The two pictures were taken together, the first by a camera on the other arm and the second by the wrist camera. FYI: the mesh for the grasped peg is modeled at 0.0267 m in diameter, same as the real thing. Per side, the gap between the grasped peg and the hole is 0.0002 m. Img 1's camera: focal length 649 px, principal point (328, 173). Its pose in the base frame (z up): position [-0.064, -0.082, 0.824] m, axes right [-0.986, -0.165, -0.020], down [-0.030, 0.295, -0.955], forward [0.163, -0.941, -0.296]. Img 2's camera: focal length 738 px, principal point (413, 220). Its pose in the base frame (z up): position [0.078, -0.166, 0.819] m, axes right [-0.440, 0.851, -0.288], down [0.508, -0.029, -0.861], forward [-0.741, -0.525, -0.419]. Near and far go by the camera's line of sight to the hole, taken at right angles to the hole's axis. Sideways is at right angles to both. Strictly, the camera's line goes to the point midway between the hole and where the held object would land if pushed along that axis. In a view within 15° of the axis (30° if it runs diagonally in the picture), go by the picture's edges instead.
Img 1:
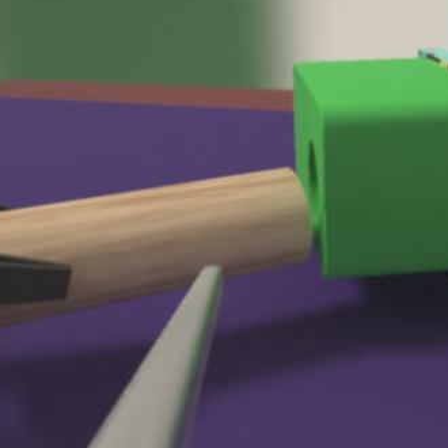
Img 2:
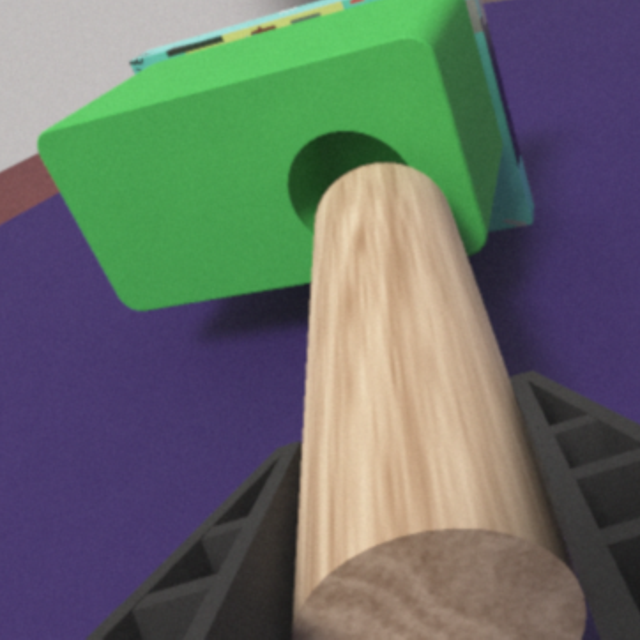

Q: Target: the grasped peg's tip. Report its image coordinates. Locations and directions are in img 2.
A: (383, 227)

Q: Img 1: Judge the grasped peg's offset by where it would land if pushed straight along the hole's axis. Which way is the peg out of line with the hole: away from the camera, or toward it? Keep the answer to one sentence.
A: It is out of line toward the camera.

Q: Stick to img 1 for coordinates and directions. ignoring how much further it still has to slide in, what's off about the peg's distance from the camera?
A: it's too close

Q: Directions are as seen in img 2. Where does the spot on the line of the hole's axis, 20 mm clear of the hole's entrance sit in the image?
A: (324, 243)

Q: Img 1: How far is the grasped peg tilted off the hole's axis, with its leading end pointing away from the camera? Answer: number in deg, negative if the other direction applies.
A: 14.7

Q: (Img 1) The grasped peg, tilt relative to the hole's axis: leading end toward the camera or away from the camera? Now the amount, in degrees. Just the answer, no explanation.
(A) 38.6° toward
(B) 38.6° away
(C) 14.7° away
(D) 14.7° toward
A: C

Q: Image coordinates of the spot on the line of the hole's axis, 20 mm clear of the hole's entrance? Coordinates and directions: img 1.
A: (242, 191)

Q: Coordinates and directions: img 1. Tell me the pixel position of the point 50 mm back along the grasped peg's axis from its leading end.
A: (105, 250)

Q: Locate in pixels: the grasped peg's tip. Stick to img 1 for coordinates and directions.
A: (293, 215)

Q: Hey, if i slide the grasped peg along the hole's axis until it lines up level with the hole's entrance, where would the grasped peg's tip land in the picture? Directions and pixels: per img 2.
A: (390, 212)

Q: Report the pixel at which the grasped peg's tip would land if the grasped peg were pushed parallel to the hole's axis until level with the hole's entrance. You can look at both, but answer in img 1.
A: (316, 213)

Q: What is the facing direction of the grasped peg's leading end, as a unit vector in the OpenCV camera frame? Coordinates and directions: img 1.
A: [0.92, -0.15, 0.37]

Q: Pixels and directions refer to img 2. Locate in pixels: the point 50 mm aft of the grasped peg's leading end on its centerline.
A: (406, 389)

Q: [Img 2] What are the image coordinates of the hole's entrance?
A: (352, 193)

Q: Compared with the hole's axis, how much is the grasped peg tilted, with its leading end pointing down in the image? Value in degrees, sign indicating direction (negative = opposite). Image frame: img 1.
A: -6.1

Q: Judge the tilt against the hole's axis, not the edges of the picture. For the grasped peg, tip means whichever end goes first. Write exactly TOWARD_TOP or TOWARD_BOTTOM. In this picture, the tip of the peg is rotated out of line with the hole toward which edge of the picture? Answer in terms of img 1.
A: TOWARD_TOP

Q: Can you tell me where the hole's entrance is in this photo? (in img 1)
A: (313, 187)

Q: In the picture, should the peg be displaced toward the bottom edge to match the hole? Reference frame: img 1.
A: No

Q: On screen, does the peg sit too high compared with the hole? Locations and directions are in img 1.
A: No
